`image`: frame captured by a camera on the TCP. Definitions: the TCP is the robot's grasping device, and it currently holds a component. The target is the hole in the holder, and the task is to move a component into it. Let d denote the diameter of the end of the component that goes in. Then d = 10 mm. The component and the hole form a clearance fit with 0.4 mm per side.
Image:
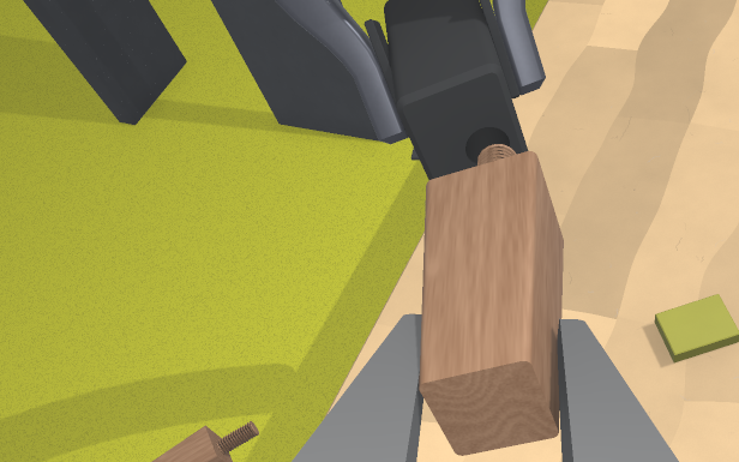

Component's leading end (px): (498, 162)
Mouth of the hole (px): (487, 147)
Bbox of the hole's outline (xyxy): [465, 127, 510, 167]
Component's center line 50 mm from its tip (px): (494, 293)
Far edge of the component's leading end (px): (502, 180)
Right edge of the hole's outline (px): (509, 141)
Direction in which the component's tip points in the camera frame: [0.02, -0.68, 0.73]
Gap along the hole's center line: 6.8 mm
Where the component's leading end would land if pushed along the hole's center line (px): (493, 146)
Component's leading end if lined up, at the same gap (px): (492, 163)
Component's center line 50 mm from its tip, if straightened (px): (540, 310)
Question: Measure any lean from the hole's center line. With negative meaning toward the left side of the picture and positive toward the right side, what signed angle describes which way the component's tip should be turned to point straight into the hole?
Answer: -8°
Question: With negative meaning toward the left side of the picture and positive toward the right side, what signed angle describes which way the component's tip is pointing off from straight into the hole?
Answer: +8°
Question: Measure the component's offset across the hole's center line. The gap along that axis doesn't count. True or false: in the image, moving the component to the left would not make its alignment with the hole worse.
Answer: True
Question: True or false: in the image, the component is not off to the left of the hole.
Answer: True
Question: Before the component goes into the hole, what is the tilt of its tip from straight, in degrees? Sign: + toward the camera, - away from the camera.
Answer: -8°
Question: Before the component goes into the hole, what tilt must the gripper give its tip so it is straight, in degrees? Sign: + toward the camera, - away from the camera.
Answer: +8°
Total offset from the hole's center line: 1.5 mm
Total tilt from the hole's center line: 11 degrees
